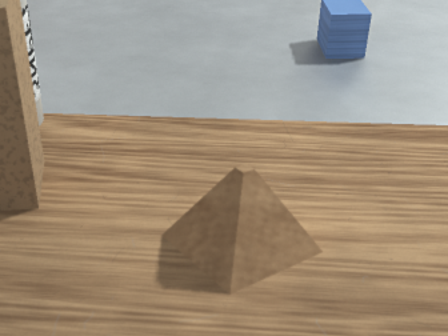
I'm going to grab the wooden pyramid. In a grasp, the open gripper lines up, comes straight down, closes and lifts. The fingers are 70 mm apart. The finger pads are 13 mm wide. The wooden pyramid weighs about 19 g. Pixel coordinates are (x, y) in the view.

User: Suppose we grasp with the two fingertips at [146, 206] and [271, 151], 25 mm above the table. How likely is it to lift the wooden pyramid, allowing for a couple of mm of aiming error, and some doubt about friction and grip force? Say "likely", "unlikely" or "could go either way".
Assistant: could go either way
